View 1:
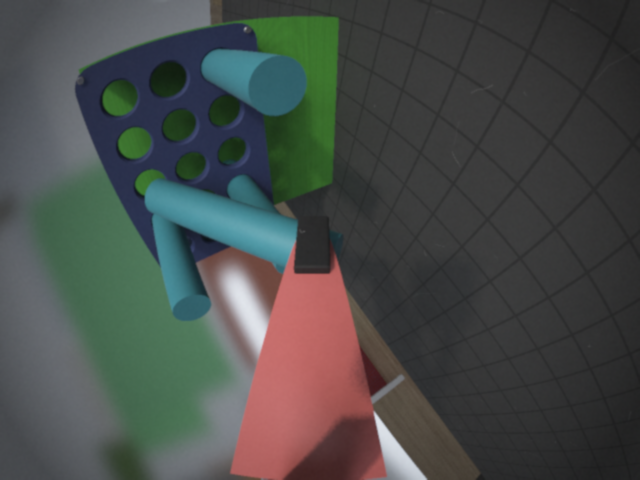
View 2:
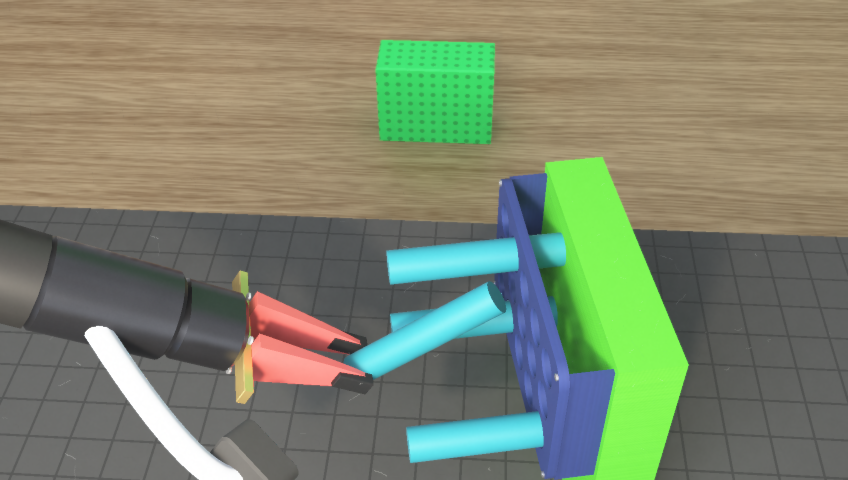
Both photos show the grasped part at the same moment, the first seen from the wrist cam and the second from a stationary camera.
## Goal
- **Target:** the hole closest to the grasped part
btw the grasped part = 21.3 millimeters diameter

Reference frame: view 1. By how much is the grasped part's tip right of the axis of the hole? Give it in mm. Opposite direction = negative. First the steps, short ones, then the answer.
Tip at [158, 196], hole at [150, 185]
Gap along the axis ≈ 16.7 mm
Pushed straight in, it lands at [156, 183]
Its miss has a component of 6.1 px right
Scale that way ≈ 1.48 px/mm
Offset = 6.1 / 1.48 = 4.1 mm
Answer: +4.1
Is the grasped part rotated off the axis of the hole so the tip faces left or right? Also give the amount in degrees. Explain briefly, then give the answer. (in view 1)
Tip at [158, 196]
50 mm back along its center line: [220, 218]
If it were straight, that would be at [170, 250]
The difference has a component of 56.6 px right
At about 2.05 px/mm, that's 56.6 / 2.05 = 27.6 mm
Its rear end leans asin(27.6 / 50) = 34° that way, so its tip points left
Answer: 34 degrees left
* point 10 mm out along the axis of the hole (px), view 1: [151, 193]
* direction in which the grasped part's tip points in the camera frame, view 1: [-0.92, -0.31, 0.23]
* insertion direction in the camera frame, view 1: [-0.55, -0.62, 0.56]
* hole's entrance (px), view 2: [524, 289]
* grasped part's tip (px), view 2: [496, 296]
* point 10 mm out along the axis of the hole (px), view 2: [508, 291]
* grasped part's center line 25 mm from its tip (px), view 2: [462, 314]
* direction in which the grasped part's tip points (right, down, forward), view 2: [0.82, -0.46, -0.35]
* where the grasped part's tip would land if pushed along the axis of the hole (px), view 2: [523, 293]
